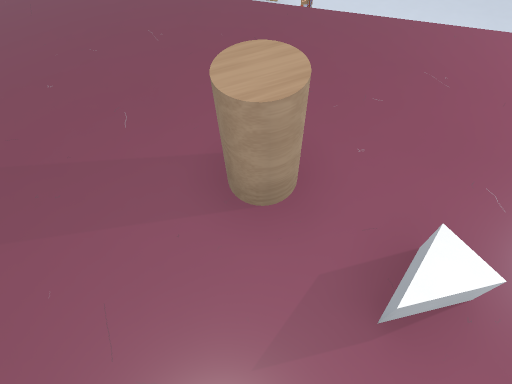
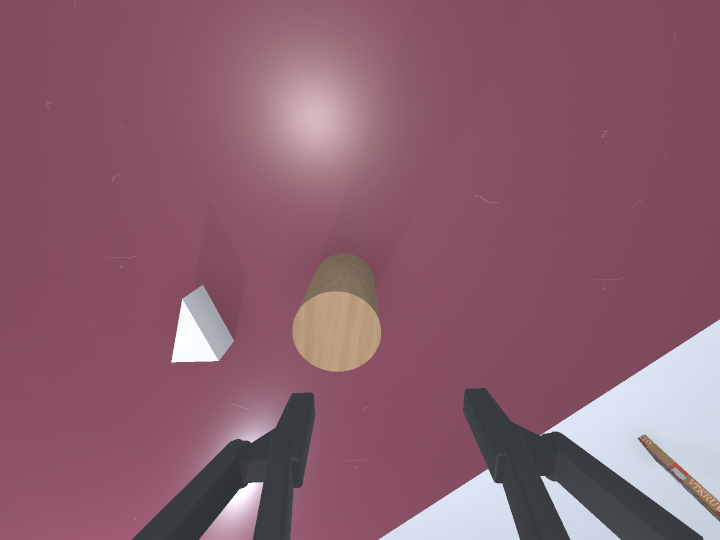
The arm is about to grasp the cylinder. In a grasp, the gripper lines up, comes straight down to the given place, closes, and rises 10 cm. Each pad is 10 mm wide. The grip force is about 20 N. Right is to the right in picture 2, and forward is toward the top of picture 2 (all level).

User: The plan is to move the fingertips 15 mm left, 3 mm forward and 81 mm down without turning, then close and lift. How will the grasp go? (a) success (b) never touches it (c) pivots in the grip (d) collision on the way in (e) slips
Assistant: d
